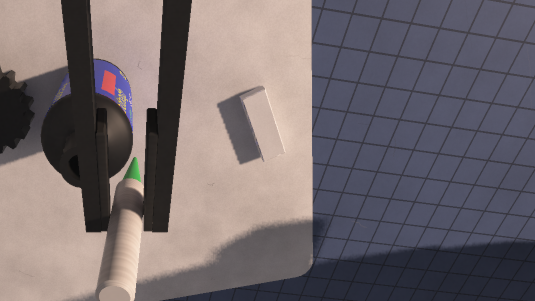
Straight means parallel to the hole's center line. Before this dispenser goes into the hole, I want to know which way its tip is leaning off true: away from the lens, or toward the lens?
Toward the lens
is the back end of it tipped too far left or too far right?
left
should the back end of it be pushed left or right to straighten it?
right
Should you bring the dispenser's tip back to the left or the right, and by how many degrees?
The left, 3.9°
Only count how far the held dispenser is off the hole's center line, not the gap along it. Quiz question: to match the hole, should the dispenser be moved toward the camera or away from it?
Away from it
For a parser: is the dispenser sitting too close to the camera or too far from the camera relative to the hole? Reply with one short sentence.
It is too close to the camera.
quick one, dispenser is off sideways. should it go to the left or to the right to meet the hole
to the left
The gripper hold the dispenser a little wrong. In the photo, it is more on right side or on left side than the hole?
Right side
